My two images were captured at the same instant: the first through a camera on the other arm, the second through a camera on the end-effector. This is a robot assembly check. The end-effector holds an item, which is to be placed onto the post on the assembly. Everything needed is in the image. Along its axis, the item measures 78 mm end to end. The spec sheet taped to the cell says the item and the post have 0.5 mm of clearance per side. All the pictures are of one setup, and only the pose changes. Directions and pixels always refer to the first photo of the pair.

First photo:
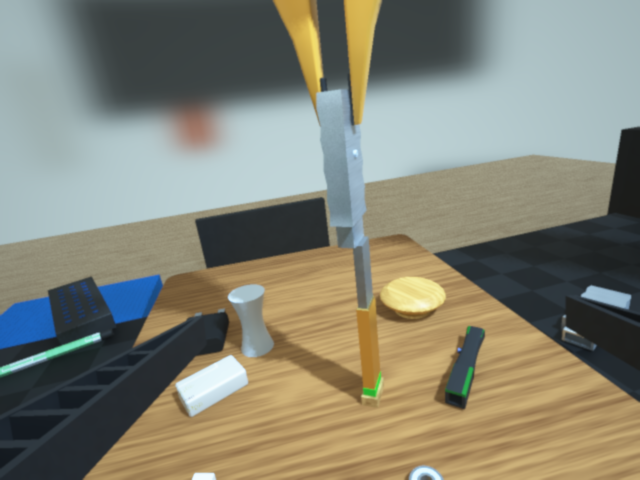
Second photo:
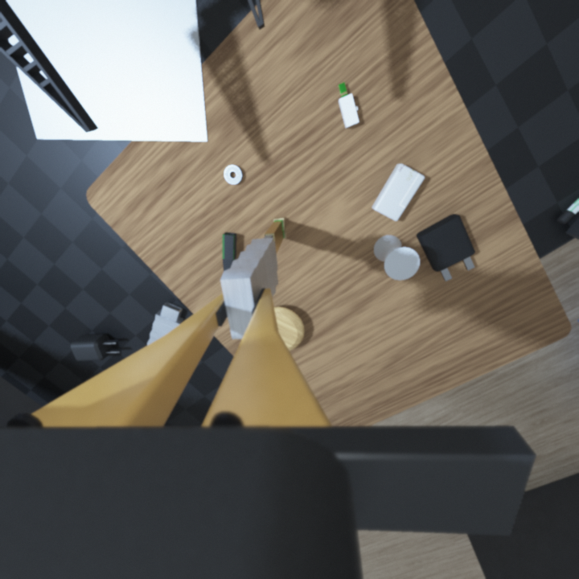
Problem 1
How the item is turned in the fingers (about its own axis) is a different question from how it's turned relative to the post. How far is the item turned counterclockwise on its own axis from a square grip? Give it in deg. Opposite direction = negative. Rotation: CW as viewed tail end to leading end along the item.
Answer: 0.0
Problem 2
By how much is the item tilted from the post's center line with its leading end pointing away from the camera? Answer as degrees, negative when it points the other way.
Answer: 0.0
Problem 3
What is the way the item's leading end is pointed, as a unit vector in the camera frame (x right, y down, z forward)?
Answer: [0.11, 0.93, 0.34]

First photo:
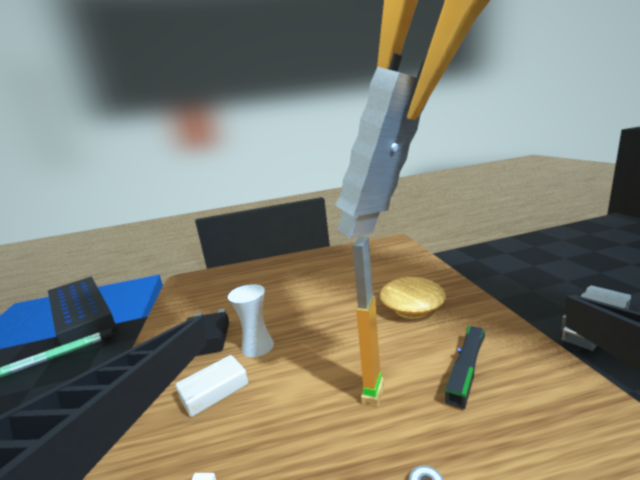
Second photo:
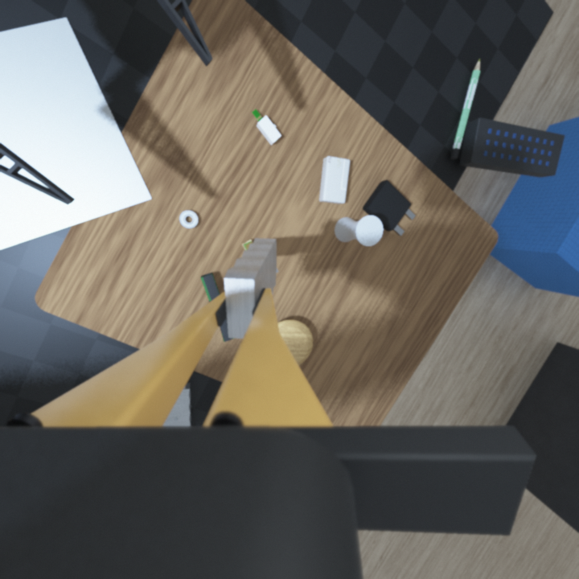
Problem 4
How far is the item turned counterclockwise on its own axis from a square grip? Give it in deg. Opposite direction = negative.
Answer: -6.5
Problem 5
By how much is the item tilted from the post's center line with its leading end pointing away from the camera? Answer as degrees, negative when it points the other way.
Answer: 6.1
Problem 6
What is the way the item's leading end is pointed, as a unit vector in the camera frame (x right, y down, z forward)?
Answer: [-0.24, 0.86, 0.44]

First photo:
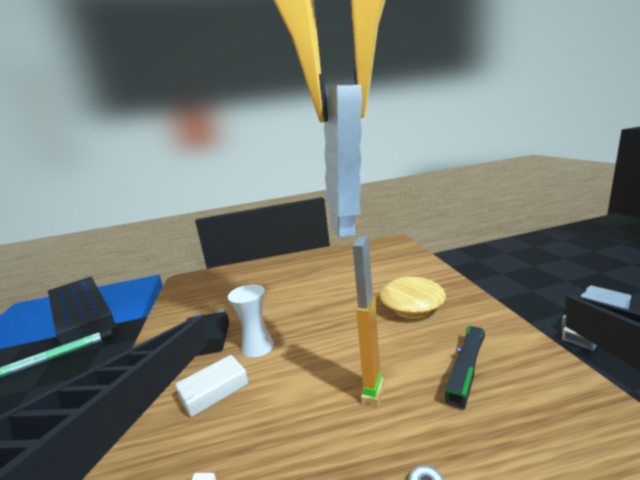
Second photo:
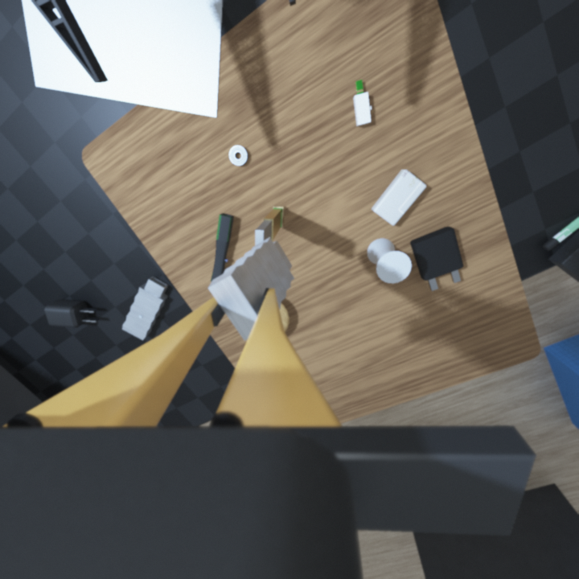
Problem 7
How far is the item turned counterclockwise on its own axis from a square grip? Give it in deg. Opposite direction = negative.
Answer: 25.5
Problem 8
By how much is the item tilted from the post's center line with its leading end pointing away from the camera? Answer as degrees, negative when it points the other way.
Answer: 1.9
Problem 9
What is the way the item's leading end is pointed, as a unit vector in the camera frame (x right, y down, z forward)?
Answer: [0.03, 0.93, 0.38]

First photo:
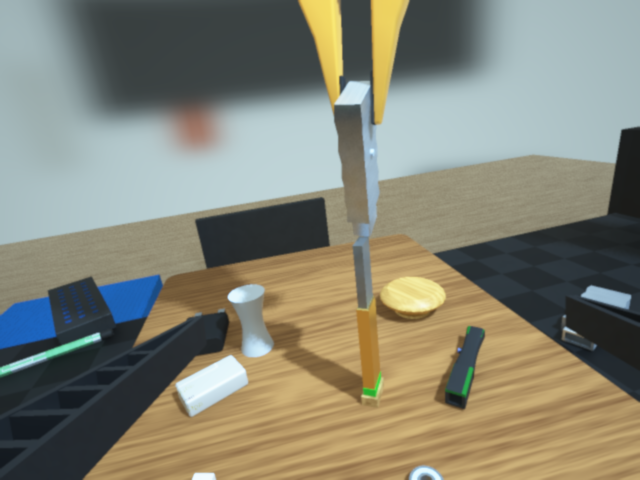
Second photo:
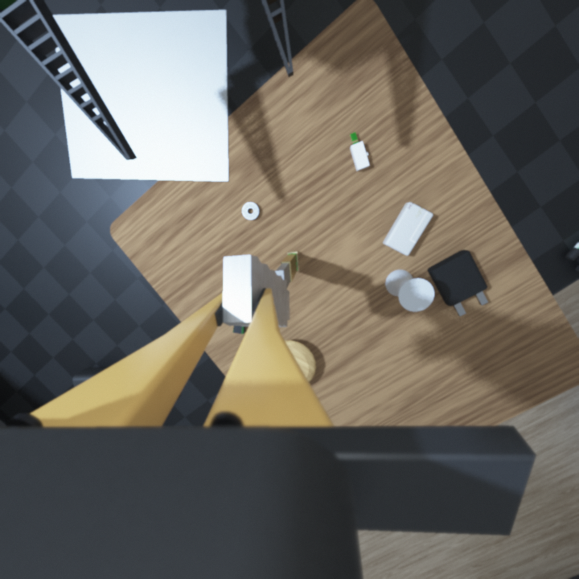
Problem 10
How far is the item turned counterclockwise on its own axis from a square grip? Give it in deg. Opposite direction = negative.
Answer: -1.0
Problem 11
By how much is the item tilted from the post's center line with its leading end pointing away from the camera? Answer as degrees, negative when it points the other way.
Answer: 21.8
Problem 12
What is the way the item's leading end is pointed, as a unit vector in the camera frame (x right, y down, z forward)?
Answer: [0.15, 0.74, 0.66]

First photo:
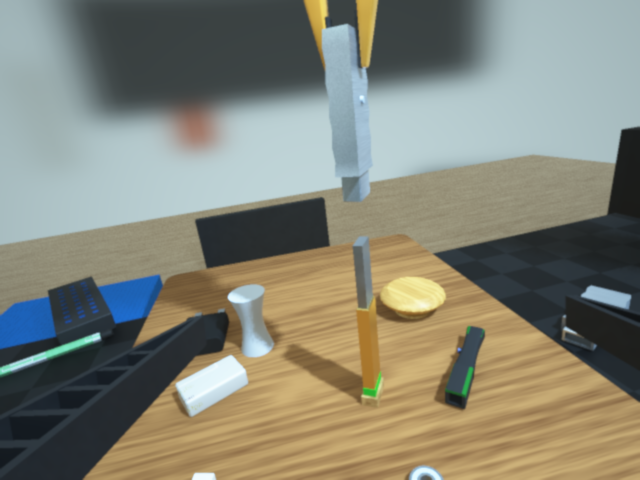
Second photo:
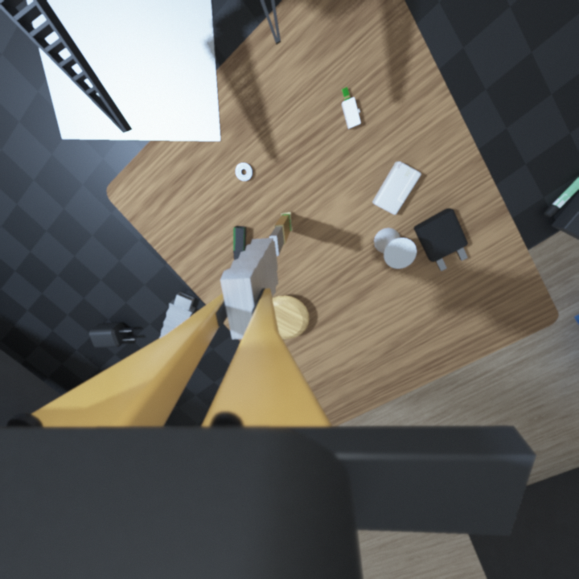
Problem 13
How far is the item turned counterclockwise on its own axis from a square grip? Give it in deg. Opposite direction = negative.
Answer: 0.0
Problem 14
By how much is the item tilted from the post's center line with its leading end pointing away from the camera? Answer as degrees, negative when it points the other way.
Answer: 0.0
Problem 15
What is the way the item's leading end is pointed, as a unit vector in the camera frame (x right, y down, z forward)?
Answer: [0.11, 0.93, 0.34]
